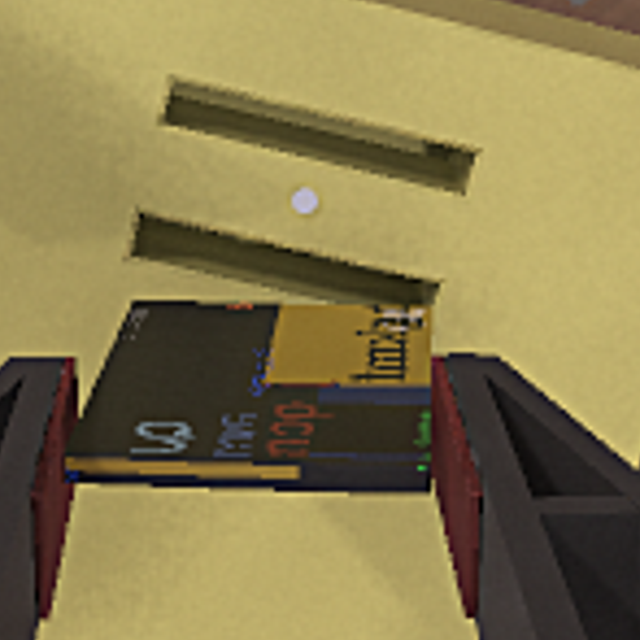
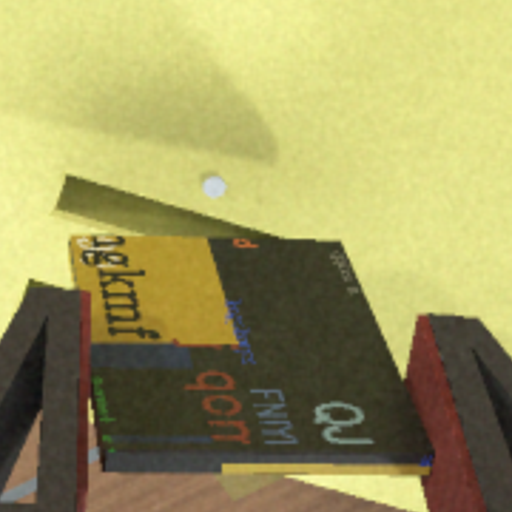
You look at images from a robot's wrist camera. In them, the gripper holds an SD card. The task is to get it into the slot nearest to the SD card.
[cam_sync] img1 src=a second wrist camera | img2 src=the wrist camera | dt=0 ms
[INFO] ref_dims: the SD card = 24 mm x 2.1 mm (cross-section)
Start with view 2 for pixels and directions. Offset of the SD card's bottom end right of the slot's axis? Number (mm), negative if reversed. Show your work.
Leading end at x=204, y=246, slot at x=194, y=233
Gap along the axis ≈ 5.7 mm
Pushed straight in, it lands at x=201, y=215
Its miss has a component of 8.6 px right
Scale that way ≈ 11.04 px/mm
Offset = 8.6 / 11.04 = 0.8 mm
So: 0.8
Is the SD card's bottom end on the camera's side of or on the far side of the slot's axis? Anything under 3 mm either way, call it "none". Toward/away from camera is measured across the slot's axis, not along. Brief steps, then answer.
View 2: leading end at x=204, y=246, slot at x=194, y=233
View 1: leading end at x=282, y=315, slot at x=285, y=271
Let g be the gap along the axis, d the offset away from view 2's camera, and s the offset to the right in view 2
s ≈ 0.8 mm
In view 2 it looks 1.2 mm out along the axis: 0.49 g + 0.87 d = 1.2
In view 1 it looks 3.4 mm out along the axis: 0.29 g - 0.95 d + 0.1 s = 3.4
Solving: g = 5.6 mm, d = -1.8 mm
So: none
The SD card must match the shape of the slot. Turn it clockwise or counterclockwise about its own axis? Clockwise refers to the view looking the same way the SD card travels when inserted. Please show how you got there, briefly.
Across its leading end, its midline runs from x=68, y=243 to x=338, y=249
Matched to the slot, that would run from x=74, y=214 to x=329, y=277
So it's rolled about 14° counterclockwise
So: clockwise
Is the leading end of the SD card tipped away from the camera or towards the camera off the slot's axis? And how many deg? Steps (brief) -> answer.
If it were straight, the SD card would be seen about 30° from end-on
It's seen about 31° from end-on
Its tail end leans 31 - 30 = 1° away from the camera, so its leading end points towards the camera
So: towards, 1°
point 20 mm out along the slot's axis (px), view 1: x=292, y=351
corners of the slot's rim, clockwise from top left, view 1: x=139, y=215, x=440, y=285, x=428, y=327, x=129, y=257
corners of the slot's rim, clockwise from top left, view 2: x=67, y=176, x=333, y=255, x=317, y=288, x=54, y=211
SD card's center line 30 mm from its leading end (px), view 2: x=264, y=447
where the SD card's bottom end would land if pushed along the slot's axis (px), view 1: x=280, y=293
